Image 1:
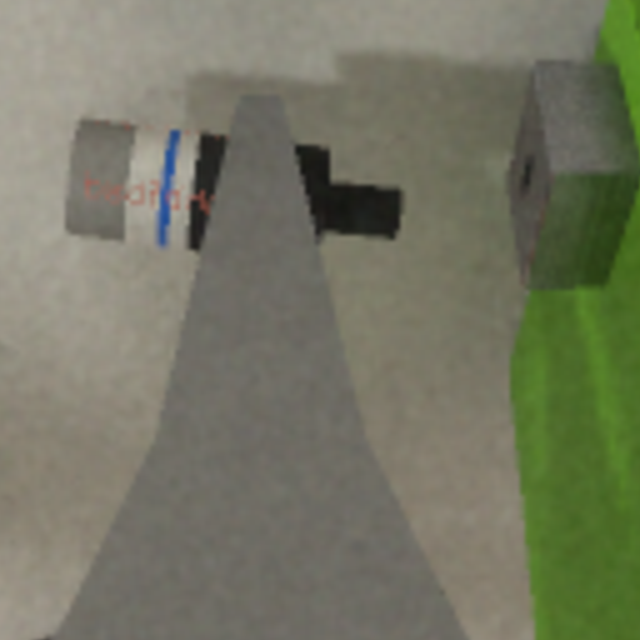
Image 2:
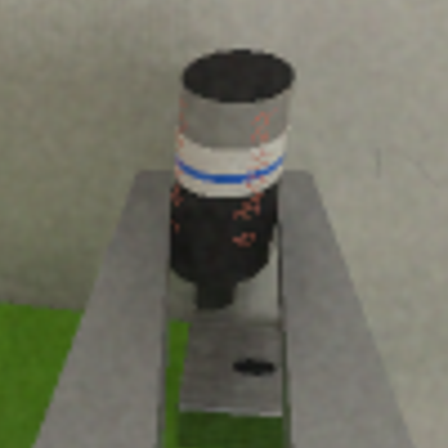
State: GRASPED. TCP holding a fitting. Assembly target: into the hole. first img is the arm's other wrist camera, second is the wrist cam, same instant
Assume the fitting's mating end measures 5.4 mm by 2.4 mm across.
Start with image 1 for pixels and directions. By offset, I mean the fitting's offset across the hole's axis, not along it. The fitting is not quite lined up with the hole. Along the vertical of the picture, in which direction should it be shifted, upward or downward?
Upward

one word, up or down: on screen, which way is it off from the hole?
down

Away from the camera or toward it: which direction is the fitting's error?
Away from the camera.

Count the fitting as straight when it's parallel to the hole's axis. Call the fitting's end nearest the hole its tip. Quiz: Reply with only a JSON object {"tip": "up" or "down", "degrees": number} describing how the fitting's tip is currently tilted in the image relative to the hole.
{"tip": "down", "degrees": 5}

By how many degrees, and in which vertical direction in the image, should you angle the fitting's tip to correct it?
5° up
